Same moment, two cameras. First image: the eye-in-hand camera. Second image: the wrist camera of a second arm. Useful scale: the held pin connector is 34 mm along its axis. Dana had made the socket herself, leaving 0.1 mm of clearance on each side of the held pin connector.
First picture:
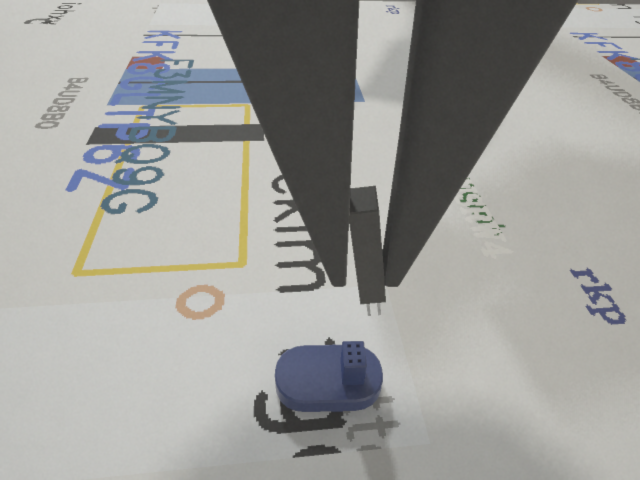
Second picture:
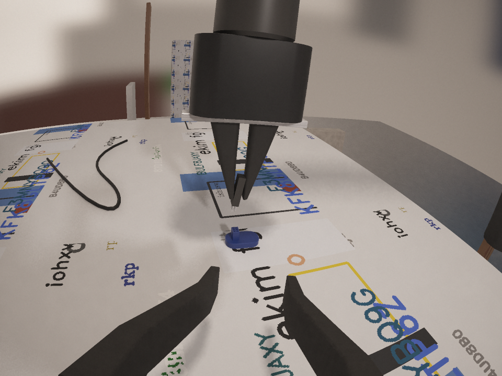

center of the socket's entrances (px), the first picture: (354, 353)
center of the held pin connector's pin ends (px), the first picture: (373, 306)
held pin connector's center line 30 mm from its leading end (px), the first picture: (363, 212)
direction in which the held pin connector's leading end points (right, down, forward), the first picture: [0.13, 0.72, 0.68]
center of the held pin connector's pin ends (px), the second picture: (232, 209)
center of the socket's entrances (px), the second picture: (235, 229)
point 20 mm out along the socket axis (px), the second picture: (236, 210)
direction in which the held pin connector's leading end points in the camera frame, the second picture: [-0.25, 0.87, 0.43]
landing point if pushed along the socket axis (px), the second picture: (231, 229)
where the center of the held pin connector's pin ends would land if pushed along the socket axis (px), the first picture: (365, 354)

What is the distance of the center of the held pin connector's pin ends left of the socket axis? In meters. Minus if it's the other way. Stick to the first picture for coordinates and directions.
-0.0032

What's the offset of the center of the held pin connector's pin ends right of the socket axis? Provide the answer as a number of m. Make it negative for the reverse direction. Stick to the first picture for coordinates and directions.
0.0032

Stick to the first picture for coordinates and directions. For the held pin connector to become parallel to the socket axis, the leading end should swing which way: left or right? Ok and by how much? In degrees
left, 10°

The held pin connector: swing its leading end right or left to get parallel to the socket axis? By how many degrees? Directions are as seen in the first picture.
left, 10°
